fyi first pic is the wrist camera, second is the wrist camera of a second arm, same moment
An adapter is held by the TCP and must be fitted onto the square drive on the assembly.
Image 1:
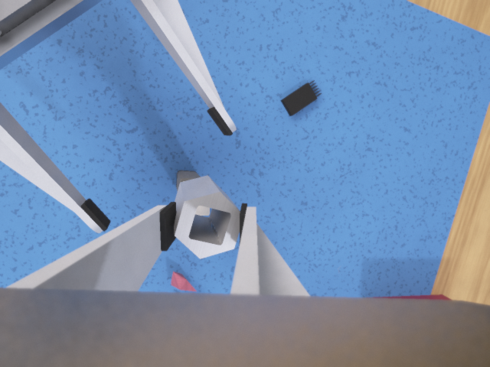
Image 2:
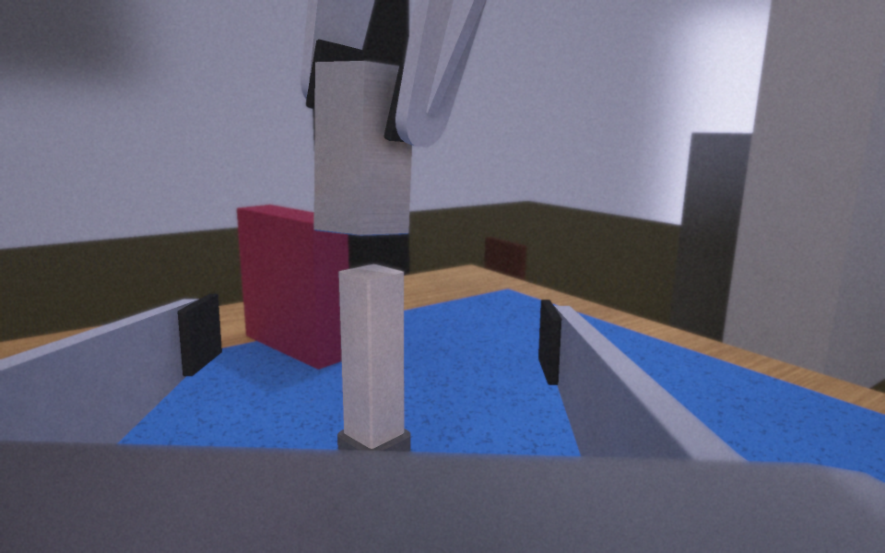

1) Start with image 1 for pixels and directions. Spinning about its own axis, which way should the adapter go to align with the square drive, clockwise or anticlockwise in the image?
It should go anticlockwise.
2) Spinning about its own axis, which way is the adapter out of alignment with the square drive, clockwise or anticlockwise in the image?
It's out clockwise.
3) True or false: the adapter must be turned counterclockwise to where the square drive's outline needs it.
True
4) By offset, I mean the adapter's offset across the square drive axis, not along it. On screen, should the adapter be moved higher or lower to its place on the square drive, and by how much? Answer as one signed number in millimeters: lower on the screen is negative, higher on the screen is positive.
-3 mm
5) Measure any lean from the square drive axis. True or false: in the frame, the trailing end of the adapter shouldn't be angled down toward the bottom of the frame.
True
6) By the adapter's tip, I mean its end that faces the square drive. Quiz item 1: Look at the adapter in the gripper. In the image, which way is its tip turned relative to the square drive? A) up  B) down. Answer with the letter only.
A
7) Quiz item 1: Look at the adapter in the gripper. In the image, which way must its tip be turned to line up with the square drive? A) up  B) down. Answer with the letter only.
B
